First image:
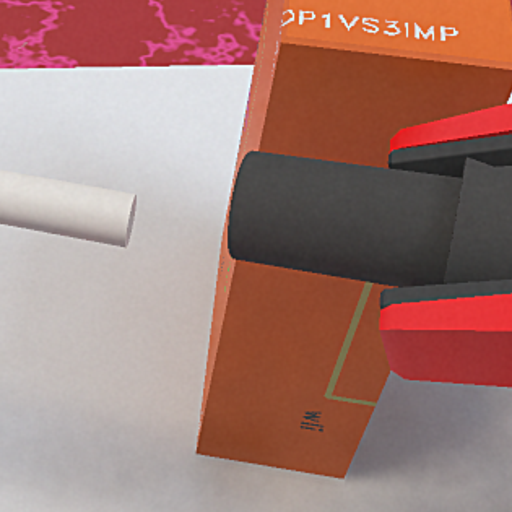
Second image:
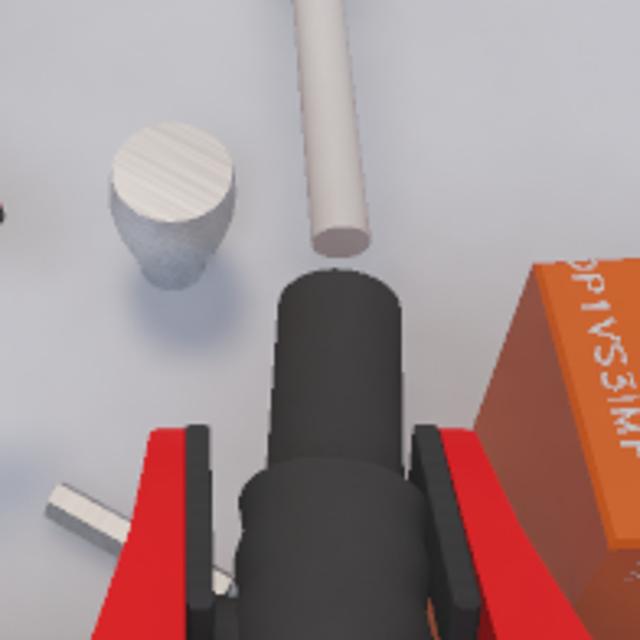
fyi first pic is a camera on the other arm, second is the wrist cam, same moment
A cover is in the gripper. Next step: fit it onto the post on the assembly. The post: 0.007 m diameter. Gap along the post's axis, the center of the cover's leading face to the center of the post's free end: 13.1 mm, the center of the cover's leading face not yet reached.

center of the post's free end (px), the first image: [131, 220]
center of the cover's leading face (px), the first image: [240, 204]
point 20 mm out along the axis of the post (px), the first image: [288, 249]
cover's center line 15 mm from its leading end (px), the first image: [371, 224]
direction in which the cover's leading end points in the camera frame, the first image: [-0.92, -0.17, 0.35]
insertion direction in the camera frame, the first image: [-0.97, -0.19, 0.16]
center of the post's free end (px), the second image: [341, 242]
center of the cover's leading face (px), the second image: [339, 307]
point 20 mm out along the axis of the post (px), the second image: [356, 403]
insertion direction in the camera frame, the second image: [0.00, -0.74, 0.68]
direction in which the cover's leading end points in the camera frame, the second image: [0.11, -0.62, 0.77]
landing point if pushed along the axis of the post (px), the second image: [330, 203]
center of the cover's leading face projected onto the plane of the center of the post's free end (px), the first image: [131, 185]
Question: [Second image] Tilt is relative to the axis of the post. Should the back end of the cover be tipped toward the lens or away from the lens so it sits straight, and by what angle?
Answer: Away from the lens, 9°
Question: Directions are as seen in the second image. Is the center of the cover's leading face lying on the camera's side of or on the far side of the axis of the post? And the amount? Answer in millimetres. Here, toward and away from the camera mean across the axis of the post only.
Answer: 8 mm to the camera's side
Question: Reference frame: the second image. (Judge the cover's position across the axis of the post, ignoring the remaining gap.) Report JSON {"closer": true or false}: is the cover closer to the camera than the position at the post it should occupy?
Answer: {"closer": true}
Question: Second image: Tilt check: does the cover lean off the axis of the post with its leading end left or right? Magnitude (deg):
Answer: 5 degrees right
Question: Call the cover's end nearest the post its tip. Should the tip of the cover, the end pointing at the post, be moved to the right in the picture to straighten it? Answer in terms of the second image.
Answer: No
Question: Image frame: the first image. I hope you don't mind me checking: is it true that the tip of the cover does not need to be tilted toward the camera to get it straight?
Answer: No
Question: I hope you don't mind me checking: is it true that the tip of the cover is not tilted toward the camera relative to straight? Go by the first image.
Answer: Yes
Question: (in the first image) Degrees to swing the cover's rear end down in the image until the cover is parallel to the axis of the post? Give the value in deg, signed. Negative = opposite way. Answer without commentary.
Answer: 1
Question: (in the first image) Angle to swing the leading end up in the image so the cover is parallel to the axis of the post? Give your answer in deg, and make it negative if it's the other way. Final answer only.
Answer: 1
